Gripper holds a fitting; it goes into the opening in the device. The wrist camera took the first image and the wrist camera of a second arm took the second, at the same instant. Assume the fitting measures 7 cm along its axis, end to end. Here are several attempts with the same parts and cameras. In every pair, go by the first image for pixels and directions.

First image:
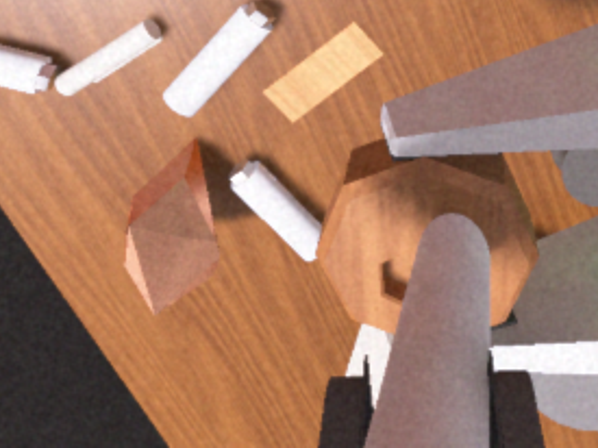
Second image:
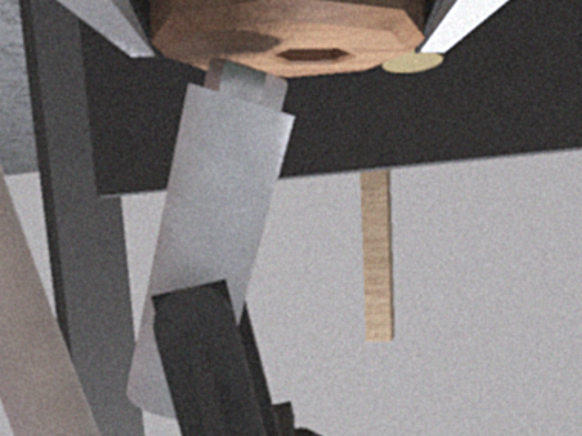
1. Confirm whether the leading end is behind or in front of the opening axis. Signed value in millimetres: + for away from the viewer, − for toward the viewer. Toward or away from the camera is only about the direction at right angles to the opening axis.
-12.1

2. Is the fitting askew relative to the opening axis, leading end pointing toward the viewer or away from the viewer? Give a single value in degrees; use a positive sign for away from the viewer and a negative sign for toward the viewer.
+17

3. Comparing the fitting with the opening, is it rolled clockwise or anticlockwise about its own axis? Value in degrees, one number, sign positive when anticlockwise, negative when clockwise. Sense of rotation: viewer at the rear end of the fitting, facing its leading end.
0
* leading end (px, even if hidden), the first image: x=454, y=249
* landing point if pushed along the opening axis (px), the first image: x=454, y=237
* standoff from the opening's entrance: 3.6 mm

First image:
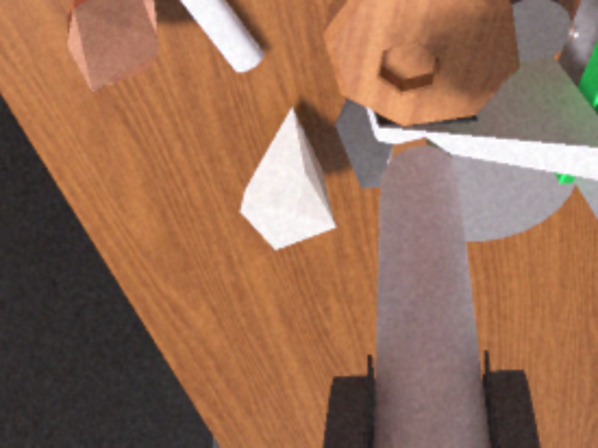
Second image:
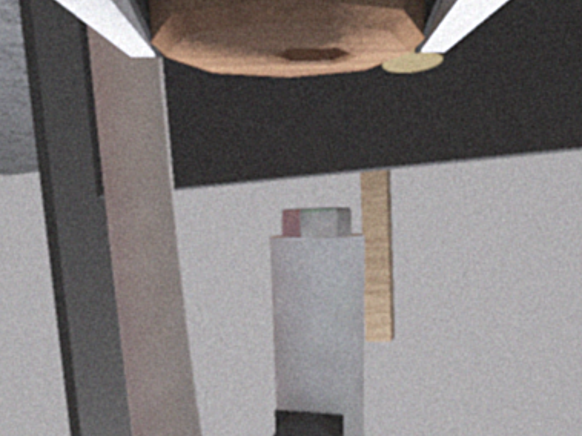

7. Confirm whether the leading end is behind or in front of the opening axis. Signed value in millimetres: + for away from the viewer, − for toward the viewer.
+0.9

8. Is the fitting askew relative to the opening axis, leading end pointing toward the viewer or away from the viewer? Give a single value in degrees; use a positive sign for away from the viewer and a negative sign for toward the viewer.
-1

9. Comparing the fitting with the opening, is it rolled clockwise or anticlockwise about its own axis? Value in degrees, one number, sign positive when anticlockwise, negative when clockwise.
-1
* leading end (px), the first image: x=417, y=160
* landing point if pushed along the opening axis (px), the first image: x=416, y=71
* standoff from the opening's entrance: 29.0 mm

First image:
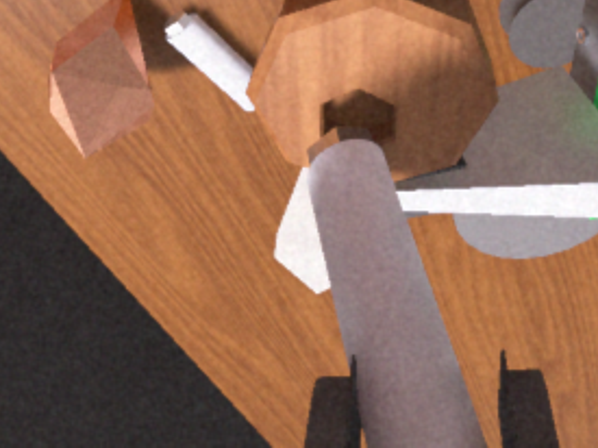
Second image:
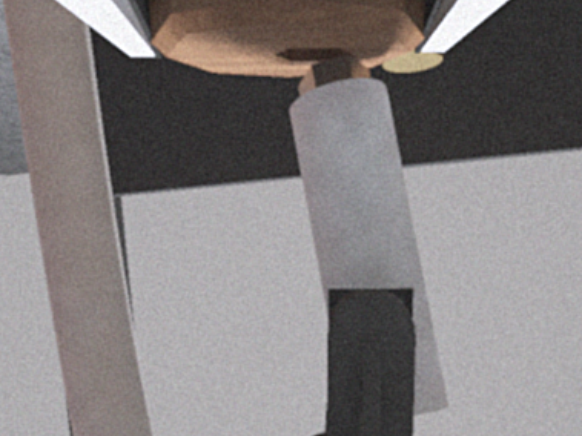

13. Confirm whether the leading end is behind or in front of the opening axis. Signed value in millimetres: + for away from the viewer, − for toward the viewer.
+4.6

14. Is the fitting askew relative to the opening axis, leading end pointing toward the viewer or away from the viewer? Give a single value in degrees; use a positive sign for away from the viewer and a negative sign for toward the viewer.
-8

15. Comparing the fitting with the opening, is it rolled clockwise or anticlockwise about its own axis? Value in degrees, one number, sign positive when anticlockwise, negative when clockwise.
+8
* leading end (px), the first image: x=339, y=147
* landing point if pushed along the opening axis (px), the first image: x=341, y=137
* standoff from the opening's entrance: 2.8 mm

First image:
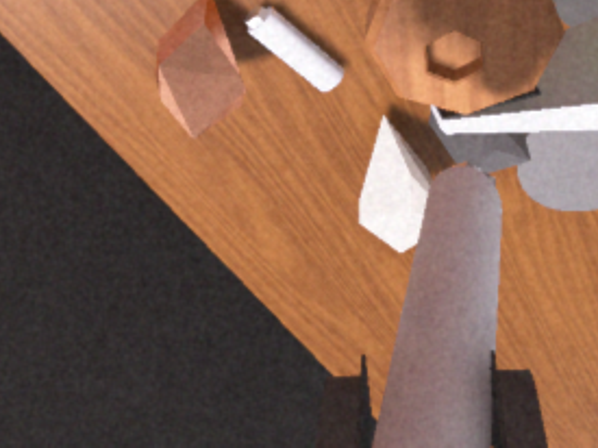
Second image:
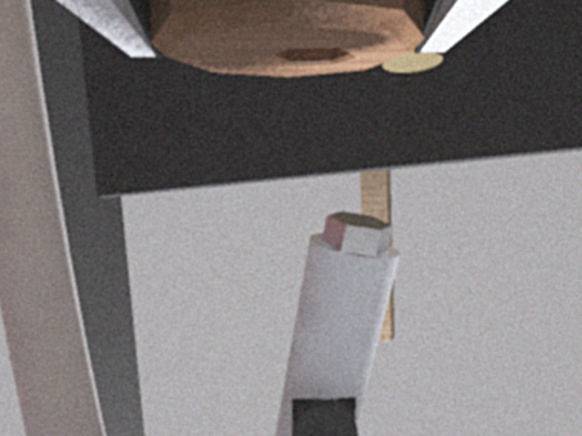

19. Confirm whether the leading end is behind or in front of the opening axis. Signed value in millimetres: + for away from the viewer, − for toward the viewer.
+9.9

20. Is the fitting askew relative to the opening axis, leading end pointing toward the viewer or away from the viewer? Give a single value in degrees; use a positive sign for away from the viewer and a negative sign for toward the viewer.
+11

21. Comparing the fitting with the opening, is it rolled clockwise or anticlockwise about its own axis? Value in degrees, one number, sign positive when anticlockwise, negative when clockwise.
-1
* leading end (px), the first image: x=466, y=188
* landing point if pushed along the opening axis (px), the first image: x=455, y=88
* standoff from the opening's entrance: 31.7 mm

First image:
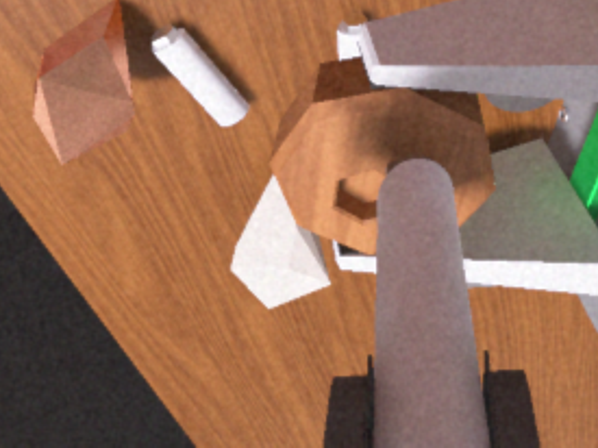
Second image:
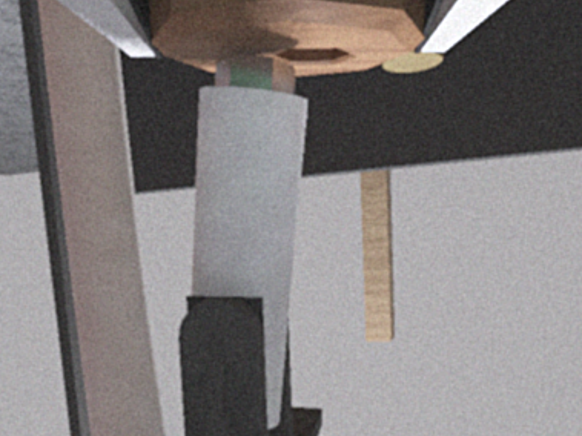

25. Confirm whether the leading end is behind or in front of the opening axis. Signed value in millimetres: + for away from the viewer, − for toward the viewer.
-9.4

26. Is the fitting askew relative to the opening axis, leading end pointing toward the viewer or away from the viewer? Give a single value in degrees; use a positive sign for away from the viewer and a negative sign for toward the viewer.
+6

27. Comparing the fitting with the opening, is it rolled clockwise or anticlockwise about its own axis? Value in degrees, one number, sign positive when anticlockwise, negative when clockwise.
+2
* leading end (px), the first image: x=414, y=178
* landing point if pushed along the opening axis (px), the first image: x=413, y=169
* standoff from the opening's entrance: 2.5 mm

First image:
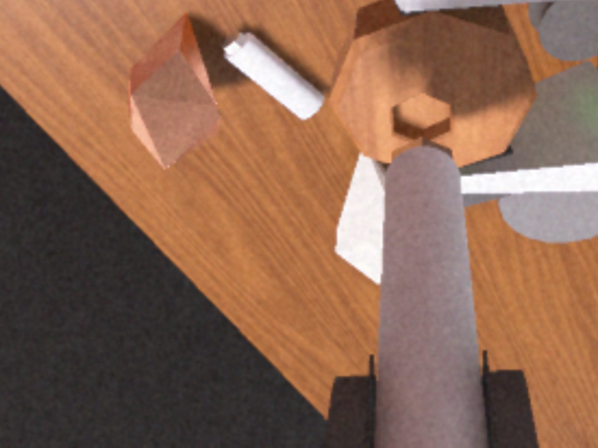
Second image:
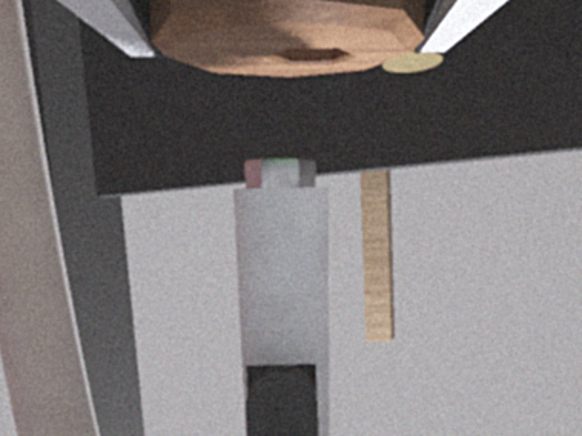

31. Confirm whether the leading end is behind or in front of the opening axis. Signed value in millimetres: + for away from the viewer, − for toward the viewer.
-6.9

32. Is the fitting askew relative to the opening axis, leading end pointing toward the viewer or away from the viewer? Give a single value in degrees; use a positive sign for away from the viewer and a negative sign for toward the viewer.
0

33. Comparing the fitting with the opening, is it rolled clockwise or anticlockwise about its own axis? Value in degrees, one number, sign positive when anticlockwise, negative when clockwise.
0
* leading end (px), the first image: x=422, y=161
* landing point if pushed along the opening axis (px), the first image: x=420, y=99
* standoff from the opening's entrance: 19.1 mm
